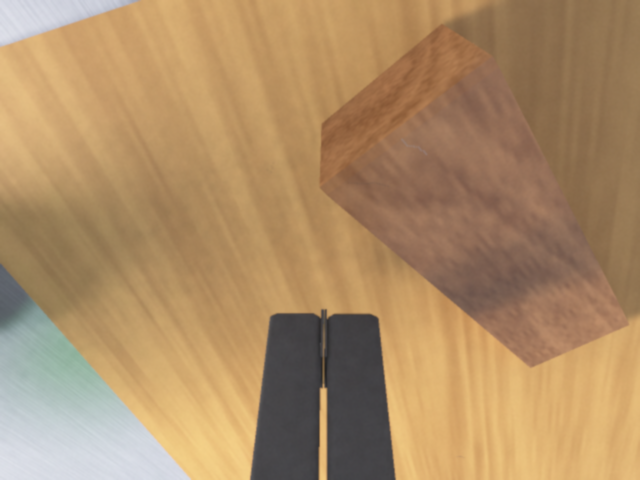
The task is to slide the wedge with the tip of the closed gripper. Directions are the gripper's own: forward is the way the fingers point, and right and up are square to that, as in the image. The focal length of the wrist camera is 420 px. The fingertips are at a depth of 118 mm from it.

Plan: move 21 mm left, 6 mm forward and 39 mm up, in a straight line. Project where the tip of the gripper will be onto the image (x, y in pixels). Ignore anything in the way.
[231, 202]

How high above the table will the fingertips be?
17 mm

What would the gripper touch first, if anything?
Nothing
